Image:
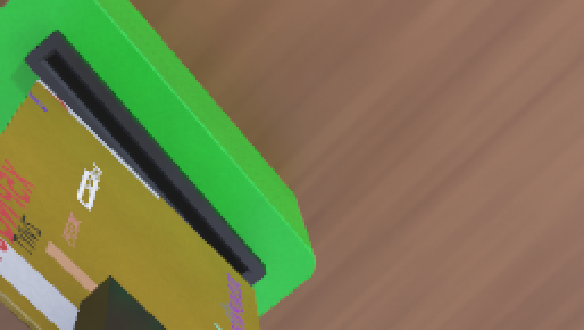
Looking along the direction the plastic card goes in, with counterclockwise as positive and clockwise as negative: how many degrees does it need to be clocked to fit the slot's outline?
-4°
